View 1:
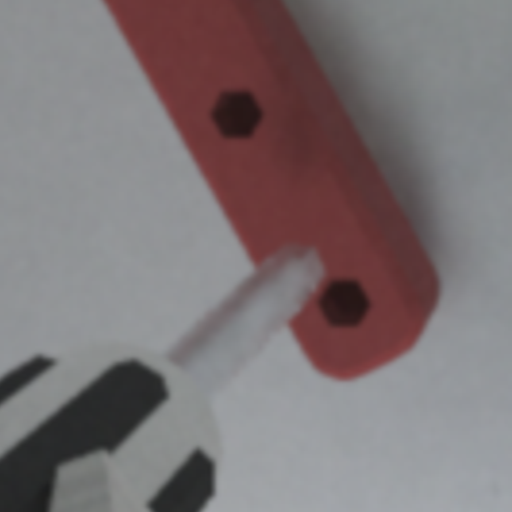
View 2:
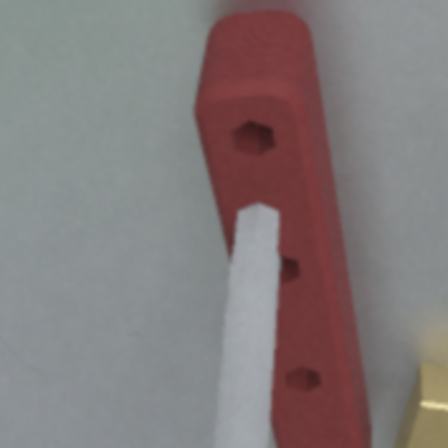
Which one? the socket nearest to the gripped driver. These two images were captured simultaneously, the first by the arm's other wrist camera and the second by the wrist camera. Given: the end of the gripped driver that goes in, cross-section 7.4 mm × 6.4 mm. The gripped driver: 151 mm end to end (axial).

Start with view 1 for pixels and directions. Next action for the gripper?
Roll the gripped driver 7° anticlockwise, as seen from its back end. Shift the gripped driver 4 mm to the right and 7 mm toward the bottom of the picture. Then slide it straight in.
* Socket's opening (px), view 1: (344, 303)
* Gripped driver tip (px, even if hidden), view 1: (298, 268)
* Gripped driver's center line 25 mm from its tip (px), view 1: (258, 307)
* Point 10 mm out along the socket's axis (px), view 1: (332, 318)
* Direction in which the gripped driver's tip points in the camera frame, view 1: [0.23, -0.09, 0.97]
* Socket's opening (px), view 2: (253, 138)
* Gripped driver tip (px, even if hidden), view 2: (259, 218)
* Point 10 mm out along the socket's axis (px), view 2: (248, 177)
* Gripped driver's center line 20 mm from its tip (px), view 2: (251, 305)
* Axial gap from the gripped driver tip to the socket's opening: 11 mm
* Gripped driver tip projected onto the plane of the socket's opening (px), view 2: (263, 176)
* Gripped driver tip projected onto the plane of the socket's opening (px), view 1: (312, 254)
